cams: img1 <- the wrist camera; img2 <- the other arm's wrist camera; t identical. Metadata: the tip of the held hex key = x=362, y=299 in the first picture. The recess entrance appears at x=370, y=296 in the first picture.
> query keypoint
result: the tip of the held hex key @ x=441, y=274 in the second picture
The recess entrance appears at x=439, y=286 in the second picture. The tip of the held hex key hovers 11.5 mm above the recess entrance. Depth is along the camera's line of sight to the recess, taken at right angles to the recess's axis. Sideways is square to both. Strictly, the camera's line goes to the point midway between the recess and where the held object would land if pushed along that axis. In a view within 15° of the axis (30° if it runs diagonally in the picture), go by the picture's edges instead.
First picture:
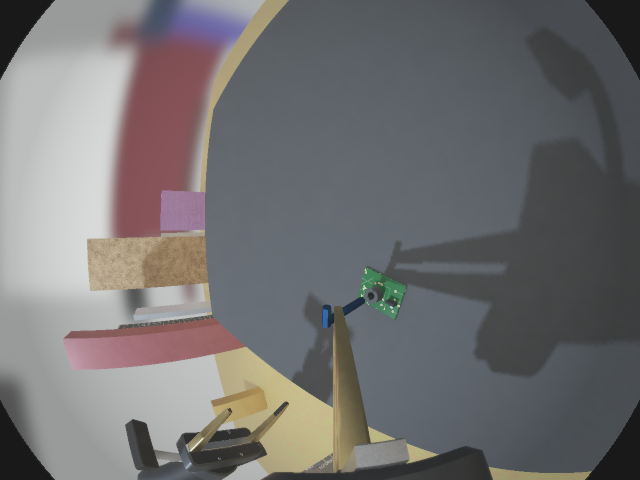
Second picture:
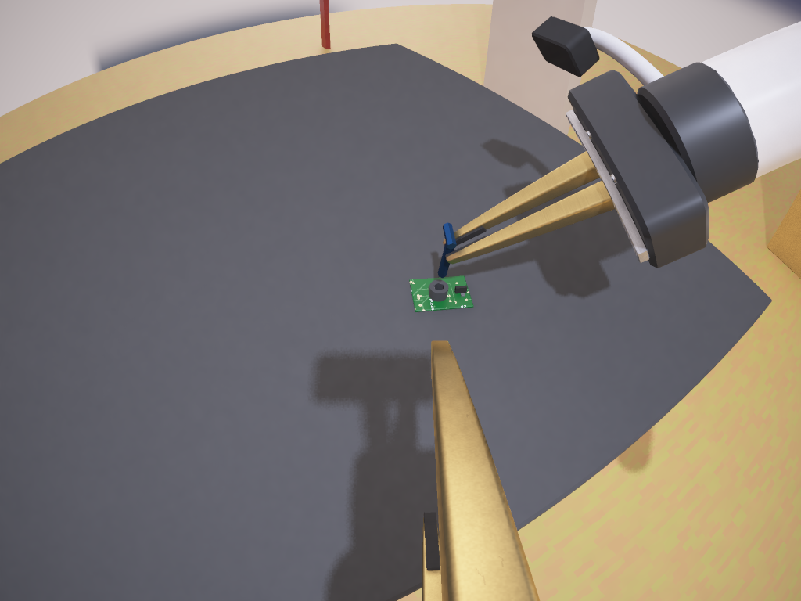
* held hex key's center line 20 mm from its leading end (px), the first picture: x=344, y=311
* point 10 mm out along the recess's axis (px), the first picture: x=363, y=298
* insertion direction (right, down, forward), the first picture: [0.76, -0.02, 0.65]
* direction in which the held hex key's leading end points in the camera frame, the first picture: [0.76, -0.24, 0.60]
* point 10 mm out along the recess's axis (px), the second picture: x=440, y=276
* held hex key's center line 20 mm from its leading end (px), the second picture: x=446, y=257
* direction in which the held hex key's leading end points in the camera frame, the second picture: [-0.07, 0.48, 0.87]
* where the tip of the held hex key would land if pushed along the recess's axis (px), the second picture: x=440, y=286
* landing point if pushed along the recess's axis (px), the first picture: x=371, y=296

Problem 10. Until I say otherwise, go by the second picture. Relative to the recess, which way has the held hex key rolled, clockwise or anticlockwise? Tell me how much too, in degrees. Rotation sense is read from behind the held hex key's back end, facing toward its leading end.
Can't tell exactly from this view: probably between 23.0 degrees clockwise and 13.0 degrees anticlockwise. A closer look or another angle would help.

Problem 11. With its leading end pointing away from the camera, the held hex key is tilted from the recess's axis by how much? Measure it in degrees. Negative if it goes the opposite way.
12.1

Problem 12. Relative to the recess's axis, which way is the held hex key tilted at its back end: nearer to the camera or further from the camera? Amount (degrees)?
12.1 degrees nearer

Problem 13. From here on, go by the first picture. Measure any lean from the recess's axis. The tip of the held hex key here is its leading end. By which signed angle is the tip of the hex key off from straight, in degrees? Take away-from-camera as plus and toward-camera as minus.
-7.8°

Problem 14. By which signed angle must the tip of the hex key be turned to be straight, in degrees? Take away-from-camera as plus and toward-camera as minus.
+7.8°
